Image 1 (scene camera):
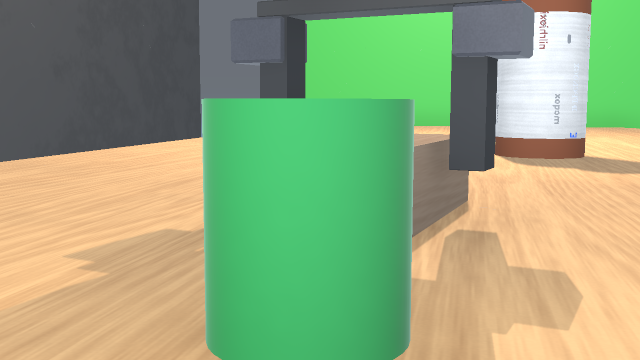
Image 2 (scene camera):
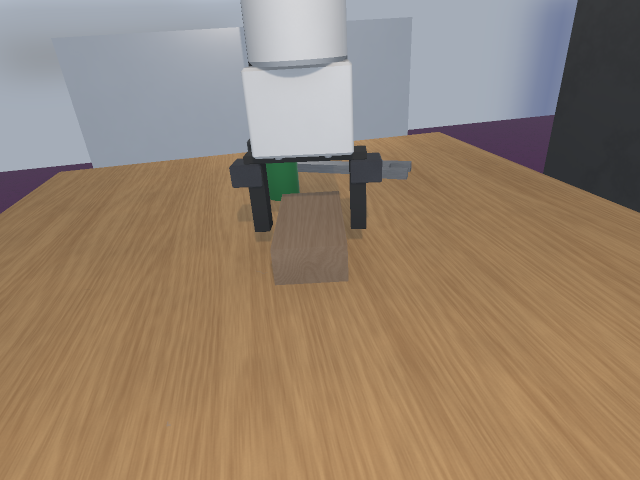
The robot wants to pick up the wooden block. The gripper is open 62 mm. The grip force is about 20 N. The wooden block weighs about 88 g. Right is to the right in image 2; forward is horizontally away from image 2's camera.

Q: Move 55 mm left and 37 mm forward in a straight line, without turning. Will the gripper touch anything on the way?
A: Yes
